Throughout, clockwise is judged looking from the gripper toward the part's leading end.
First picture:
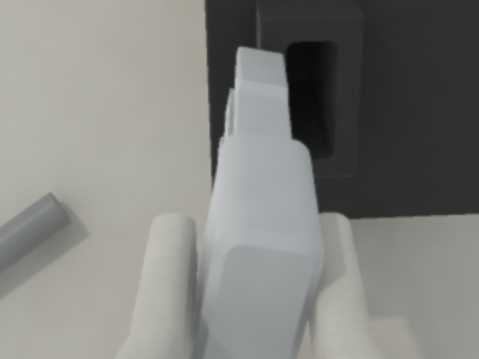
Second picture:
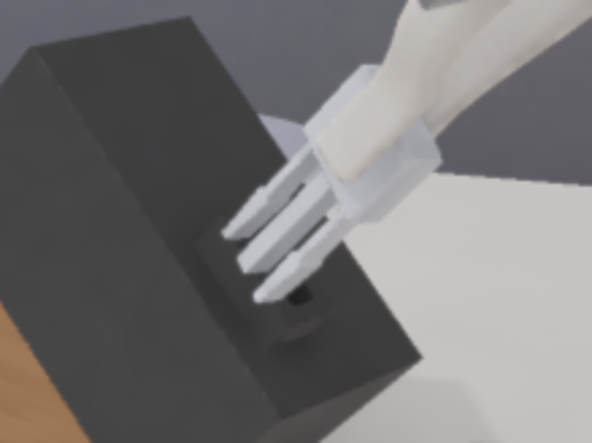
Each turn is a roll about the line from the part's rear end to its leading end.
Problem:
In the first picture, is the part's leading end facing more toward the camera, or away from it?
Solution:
away
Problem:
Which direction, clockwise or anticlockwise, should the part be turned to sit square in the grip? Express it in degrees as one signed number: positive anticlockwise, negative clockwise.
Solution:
11
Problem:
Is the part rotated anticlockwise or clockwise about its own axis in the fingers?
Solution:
clockwise
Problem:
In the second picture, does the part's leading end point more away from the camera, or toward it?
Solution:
away
